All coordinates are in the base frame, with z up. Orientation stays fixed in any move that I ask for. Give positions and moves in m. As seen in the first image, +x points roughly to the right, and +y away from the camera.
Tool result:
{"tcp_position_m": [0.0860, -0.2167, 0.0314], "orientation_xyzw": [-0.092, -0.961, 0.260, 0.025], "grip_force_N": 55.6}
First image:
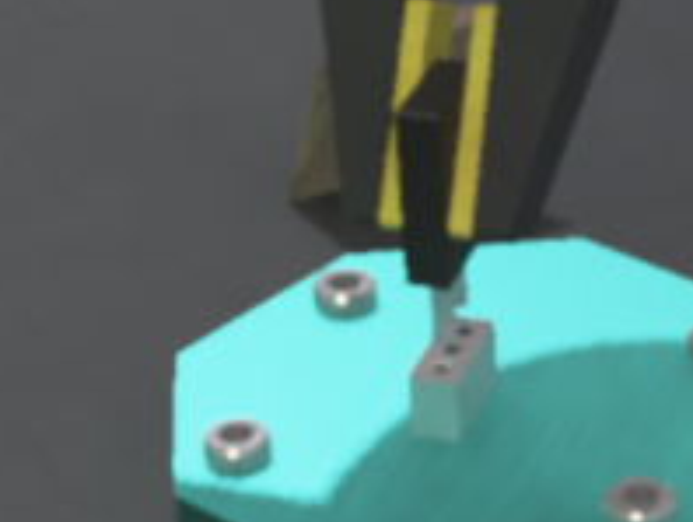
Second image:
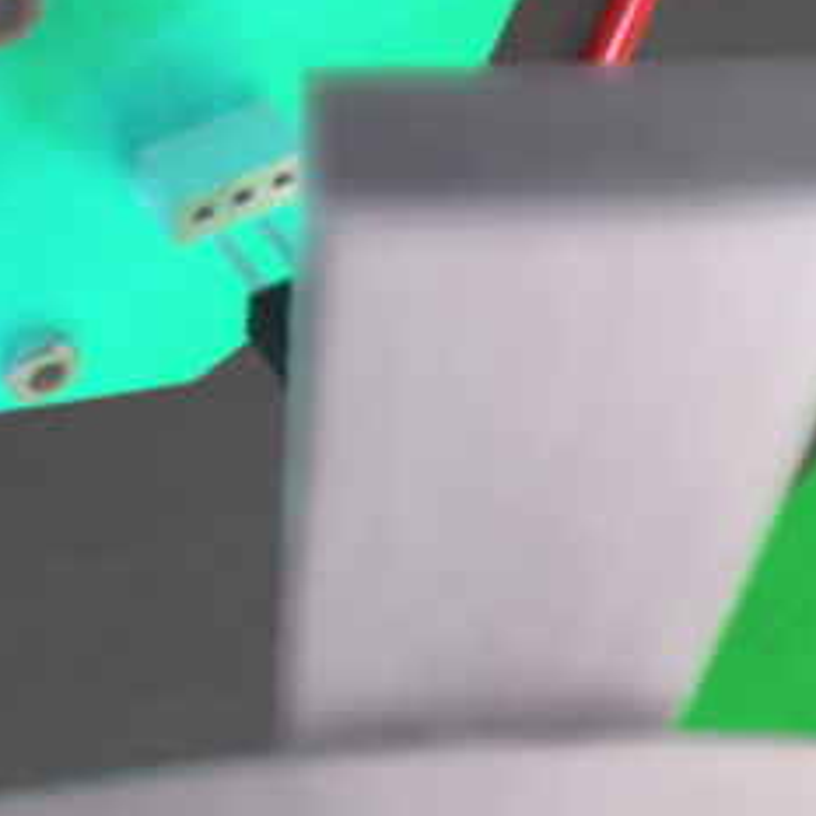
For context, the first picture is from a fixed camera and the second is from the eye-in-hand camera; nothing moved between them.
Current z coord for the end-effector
0.0314 m

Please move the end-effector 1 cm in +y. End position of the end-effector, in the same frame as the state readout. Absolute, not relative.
[0.0860, -0.2067, 0.0314]

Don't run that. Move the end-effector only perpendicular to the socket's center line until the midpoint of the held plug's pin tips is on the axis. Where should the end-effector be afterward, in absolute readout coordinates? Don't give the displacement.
[0.0860, -0.2167, 0.0314]
